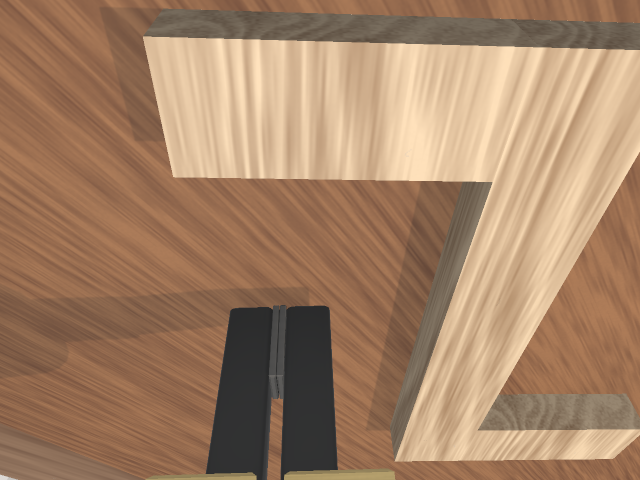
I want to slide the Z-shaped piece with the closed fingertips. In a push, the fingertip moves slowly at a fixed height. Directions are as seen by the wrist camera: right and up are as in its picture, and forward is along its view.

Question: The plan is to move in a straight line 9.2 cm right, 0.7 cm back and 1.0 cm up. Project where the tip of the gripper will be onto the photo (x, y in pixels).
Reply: [626, 281]

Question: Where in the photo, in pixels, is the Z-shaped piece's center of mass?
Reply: [475, 321]

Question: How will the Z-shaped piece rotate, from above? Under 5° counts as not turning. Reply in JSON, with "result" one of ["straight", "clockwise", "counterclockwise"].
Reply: {"result": "clockwise"}
